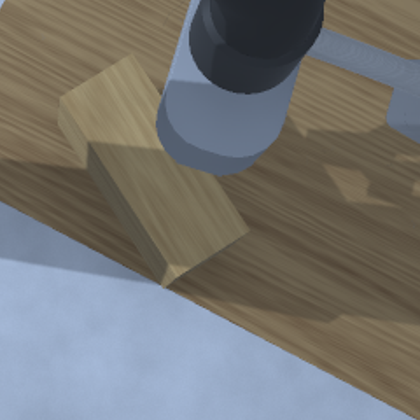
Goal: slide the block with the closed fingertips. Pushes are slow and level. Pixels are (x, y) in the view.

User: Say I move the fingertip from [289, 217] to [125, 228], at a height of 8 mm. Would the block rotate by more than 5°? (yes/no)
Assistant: yes
